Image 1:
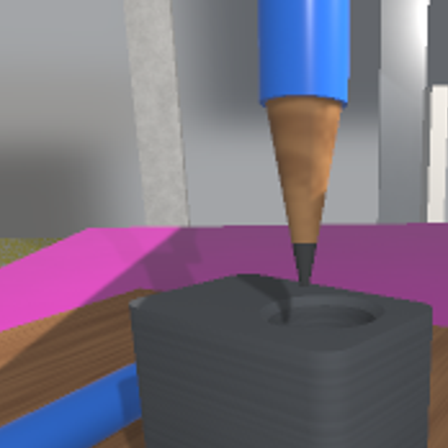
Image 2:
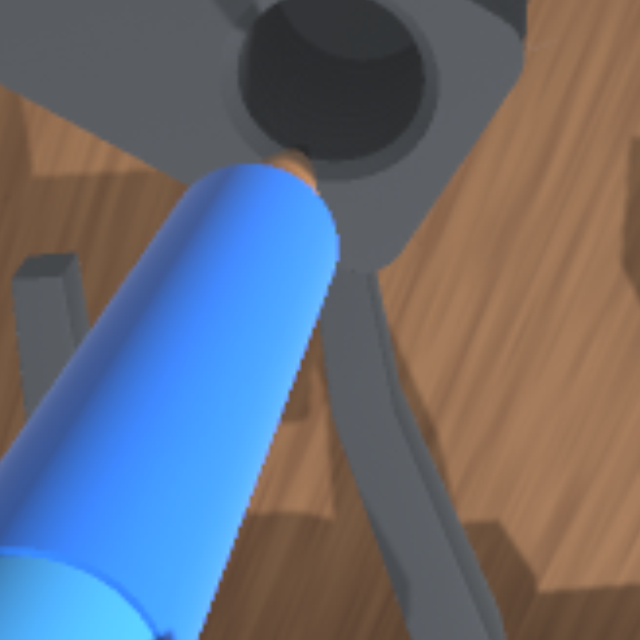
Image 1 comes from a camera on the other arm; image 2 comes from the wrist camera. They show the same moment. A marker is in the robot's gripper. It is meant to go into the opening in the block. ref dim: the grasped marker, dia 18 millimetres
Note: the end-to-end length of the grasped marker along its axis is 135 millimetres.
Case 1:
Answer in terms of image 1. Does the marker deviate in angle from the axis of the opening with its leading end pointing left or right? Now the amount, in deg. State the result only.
1° left

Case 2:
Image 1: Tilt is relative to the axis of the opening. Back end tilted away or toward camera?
away

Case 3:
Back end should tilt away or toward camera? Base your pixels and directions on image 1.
toward

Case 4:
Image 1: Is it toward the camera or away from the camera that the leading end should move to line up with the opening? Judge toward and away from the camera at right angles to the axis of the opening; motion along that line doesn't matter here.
Away

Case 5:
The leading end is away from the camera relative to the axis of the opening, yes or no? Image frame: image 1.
No
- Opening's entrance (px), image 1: (321, 310)
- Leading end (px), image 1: (304, 286)
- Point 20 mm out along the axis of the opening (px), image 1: (320, 221)
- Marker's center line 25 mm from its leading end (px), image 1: (304, 165)
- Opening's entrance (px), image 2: (329, 82)
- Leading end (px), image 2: (301, 150)
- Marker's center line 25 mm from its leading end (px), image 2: (270, 210)
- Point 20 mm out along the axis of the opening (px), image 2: (309, 149)
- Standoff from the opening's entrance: 7.0 mm
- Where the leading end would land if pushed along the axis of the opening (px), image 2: (309, 127)
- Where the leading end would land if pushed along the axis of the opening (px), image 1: (305, 318)

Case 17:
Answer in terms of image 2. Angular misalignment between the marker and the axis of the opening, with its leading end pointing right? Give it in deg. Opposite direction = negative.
3
